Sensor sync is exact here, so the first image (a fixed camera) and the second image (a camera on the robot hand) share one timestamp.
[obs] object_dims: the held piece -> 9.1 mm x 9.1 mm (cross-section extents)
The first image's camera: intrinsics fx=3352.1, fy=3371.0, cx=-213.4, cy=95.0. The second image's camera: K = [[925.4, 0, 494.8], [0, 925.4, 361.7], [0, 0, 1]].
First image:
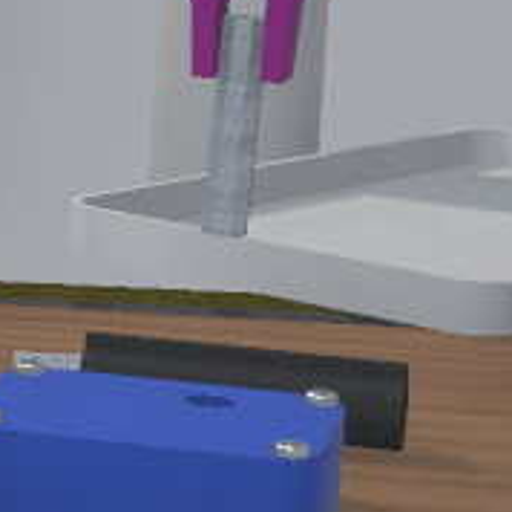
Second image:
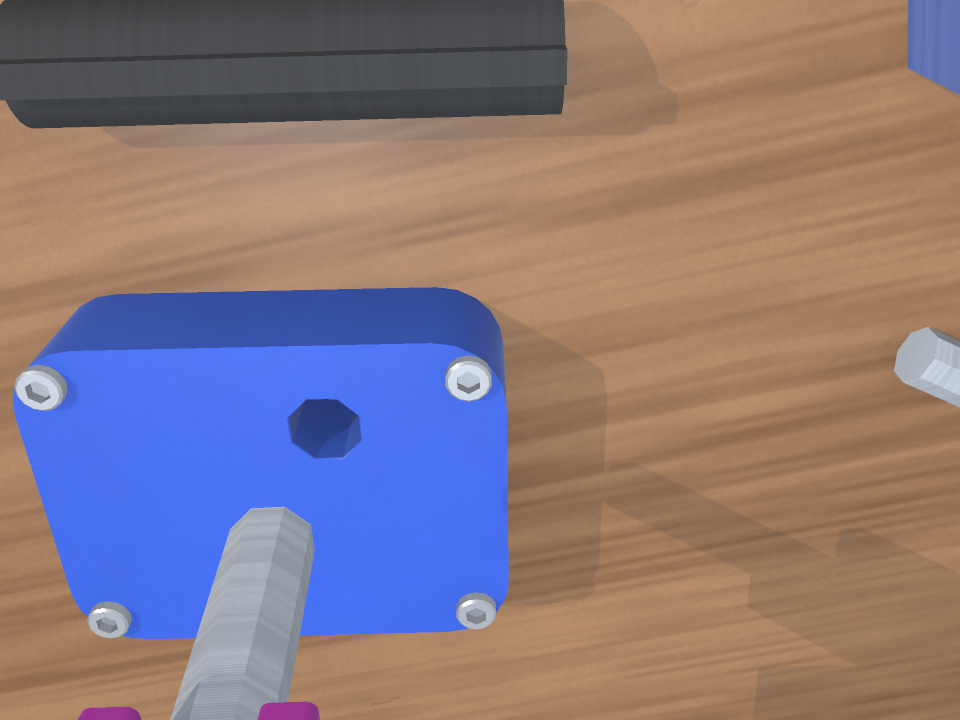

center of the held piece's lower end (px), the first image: [223, 233]
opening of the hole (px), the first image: [210, 400]
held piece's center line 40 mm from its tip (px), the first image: [244, 40]
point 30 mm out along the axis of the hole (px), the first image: [219, 257]
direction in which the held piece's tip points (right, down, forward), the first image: [-0.09, 0.99, 0.13]
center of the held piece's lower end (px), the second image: [272, 539]
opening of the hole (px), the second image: [325, 429]
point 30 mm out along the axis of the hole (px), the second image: [289, 565]
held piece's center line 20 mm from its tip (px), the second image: [240, 671]
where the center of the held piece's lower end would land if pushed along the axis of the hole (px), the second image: [317, 389]
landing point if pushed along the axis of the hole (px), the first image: [213, 392]
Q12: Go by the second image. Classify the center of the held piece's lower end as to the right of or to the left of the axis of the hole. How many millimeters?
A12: left, 3 mm
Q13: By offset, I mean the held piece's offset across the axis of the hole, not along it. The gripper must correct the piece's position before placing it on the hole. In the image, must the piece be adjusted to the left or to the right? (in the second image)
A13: To the right
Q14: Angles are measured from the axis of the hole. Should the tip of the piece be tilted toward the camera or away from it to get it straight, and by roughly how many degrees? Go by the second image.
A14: Toward the camera, 3°
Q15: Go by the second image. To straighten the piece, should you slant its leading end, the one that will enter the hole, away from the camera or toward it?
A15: toward
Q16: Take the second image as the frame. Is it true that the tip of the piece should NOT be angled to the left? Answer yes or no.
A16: yes
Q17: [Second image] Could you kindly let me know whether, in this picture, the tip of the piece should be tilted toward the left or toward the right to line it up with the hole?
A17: The tip should be tilted toward the right.
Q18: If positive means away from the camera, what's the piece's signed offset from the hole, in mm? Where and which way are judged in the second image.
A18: -7 mm
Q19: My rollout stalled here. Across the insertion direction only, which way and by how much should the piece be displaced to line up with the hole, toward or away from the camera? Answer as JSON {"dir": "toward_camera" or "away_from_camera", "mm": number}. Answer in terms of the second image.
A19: {"dir": "away_from_camera", "mm": 7}
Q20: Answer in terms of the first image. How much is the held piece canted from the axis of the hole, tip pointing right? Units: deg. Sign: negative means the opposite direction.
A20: -3
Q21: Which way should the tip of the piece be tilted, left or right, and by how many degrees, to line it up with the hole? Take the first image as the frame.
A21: Right, 3 degrees
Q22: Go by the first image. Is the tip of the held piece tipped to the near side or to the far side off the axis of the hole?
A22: near side
